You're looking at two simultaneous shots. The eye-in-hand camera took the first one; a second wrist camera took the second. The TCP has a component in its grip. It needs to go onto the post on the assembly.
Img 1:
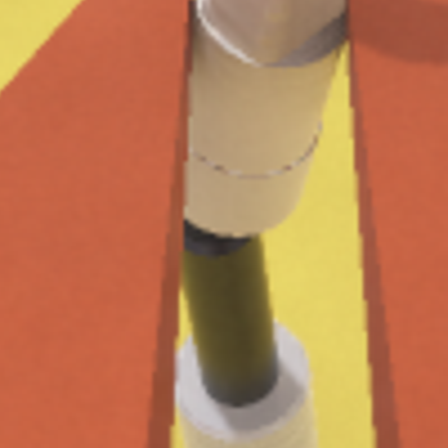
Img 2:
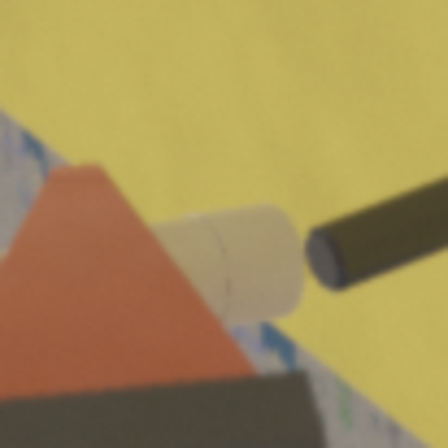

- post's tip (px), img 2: (320,261)
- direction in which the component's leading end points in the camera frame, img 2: [0.90, -0.16, 0.40]
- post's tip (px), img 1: (213,212)
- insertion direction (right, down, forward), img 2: [0.90, -0.35, 0.28]
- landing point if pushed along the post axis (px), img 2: (316,244)
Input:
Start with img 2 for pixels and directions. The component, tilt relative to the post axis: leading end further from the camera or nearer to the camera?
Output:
further
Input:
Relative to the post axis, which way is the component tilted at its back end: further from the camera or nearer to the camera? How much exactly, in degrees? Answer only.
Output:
7.7° nearer
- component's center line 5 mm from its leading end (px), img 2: (234,267)
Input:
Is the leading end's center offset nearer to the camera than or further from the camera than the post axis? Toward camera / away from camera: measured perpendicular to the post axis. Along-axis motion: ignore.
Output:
nearer
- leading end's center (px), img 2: (274,260)
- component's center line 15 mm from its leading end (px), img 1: (256,73)
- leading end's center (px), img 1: (231,173)
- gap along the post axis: 5 mm
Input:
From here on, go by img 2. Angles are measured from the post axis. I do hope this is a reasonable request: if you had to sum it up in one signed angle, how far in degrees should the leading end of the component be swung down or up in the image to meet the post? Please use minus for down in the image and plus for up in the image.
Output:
+9.9°
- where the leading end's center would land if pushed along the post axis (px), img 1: (236,207)
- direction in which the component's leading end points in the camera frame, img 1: [-0.13, 0.67, 0.73]
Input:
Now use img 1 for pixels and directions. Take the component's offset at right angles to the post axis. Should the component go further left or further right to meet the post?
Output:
left
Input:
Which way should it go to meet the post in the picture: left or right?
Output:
Left
